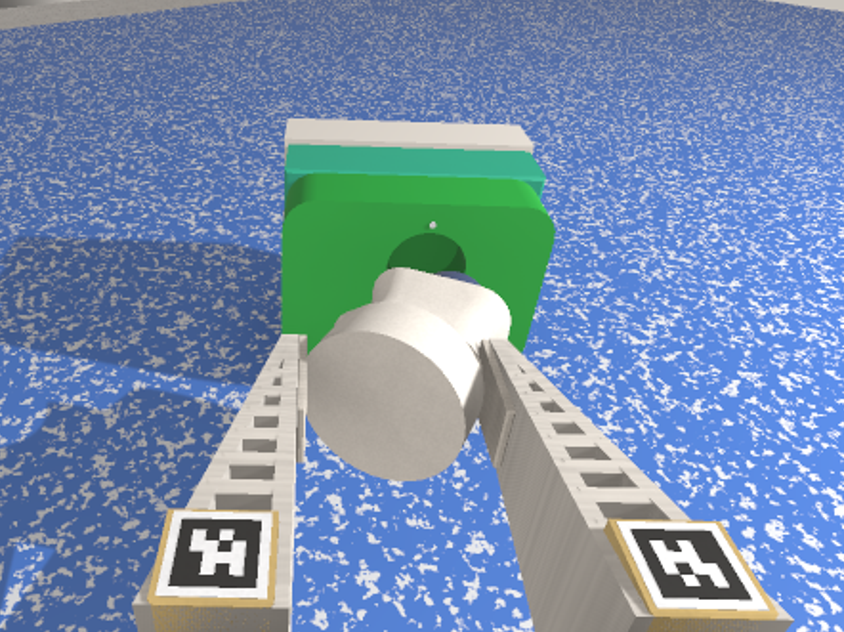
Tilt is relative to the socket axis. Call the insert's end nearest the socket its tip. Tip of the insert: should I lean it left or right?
Left.

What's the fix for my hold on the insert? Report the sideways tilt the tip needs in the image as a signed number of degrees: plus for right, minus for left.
-23.8°

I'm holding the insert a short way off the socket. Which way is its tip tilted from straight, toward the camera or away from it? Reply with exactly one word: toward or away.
away

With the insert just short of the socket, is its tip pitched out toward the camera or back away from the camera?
Back away from the camera

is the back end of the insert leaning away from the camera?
no

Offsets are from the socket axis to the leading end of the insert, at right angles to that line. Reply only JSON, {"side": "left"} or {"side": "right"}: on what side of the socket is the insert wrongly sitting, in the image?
{"side": "right"}

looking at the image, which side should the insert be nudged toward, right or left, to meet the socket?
left

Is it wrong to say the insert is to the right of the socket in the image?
No
